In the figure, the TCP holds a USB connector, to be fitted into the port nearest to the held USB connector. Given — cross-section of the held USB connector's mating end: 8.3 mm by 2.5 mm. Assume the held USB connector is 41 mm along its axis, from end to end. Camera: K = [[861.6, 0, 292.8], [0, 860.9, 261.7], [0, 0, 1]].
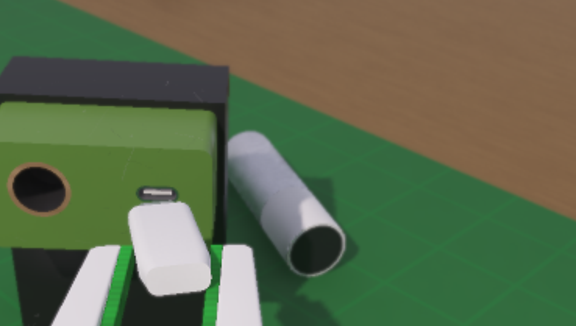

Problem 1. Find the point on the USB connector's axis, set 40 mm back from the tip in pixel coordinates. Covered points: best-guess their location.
(178,277)
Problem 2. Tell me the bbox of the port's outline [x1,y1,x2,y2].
[138, 188, 176, 200]
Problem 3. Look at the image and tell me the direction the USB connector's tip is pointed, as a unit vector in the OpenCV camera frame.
[-0.24, -0.36, 0.90]
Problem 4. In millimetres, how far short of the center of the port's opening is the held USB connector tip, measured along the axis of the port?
19 mm
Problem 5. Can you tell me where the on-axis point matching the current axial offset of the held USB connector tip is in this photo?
(148,237)
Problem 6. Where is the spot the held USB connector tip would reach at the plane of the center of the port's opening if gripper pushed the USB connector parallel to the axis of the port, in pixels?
(165,165)
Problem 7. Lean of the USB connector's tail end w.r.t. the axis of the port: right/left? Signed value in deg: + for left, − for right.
-8.9
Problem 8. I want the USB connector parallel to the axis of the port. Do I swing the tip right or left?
Right
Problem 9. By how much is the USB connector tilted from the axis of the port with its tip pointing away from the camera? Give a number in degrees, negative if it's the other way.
14.8
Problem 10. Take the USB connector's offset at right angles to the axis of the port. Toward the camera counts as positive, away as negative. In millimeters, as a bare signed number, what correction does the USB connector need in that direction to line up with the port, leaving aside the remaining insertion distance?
-8
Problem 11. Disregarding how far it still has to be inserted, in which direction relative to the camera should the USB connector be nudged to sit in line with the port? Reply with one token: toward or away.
away
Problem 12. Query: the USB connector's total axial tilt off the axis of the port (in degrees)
17.2°
